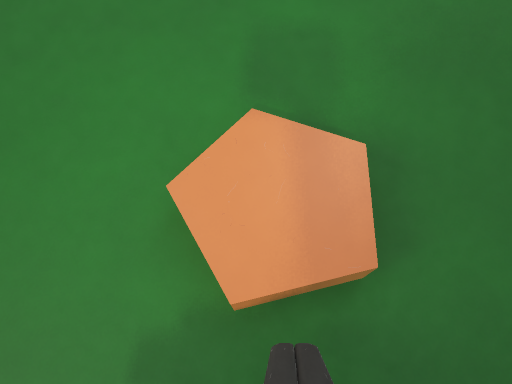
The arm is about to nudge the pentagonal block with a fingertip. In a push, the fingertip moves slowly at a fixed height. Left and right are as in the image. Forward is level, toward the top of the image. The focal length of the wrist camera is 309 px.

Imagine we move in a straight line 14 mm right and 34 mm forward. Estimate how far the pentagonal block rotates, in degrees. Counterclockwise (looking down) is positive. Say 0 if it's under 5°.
18

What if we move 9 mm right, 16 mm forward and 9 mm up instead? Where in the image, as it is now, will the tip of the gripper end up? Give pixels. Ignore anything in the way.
[324, 285]
